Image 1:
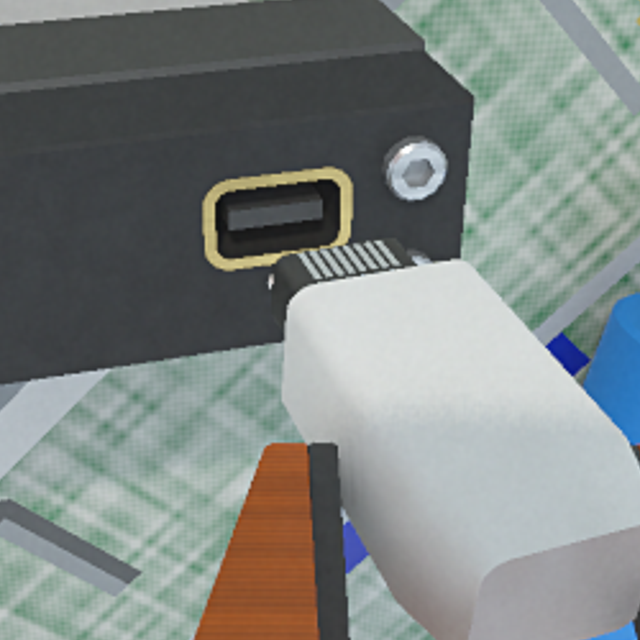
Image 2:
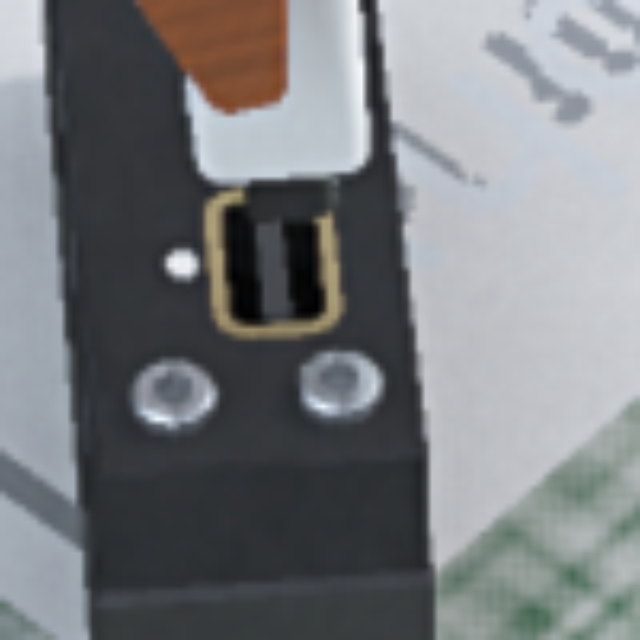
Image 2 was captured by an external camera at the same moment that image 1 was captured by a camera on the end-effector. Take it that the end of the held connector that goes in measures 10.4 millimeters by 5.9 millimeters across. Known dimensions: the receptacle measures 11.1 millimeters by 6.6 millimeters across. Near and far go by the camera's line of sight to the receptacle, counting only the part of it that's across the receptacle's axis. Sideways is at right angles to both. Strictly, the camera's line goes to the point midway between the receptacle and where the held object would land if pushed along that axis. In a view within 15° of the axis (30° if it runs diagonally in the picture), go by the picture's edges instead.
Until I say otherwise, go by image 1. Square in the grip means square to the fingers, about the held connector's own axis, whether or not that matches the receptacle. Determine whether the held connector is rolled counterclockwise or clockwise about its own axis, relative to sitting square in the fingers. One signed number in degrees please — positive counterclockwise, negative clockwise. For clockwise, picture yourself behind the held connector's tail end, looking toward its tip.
-2

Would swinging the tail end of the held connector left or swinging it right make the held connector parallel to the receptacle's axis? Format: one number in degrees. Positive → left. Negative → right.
3

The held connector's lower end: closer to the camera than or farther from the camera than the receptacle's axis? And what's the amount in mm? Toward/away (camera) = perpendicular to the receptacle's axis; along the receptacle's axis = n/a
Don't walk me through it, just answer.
0 mm

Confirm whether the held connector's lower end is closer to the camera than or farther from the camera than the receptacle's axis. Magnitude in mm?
0 mm

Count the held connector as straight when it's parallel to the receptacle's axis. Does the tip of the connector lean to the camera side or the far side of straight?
It leans to the camera side, by 6°.

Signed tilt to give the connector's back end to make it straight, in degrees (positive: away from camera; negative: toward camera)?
-6°

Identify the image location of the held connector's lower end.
(333,276)

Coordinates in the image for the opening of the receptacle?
(278,219)

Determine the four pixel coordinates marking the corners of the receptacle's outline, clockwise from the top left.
(213,192), (341,176), (339,244), (216,261)

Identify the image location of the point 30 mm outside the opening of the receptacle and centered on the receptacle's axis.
(398,431)

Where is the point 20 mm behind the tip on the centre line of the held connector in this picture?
(456,446)

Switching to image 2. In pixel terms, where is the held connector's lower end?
(287,158)

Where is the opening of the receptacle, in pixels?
(272,261)

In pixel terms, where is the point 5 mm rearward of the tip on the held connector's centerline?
(282,114)

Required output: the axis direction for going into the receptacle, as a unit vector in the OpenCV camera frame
[-0.05, 0.66, 0.75]

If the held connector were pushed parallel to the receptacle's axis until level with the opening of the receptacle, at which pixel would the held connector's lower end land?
(288,274)

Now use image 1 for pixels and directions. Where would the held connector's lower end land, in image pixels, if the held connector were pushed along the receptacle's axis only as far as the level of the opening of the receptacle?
(292,207)
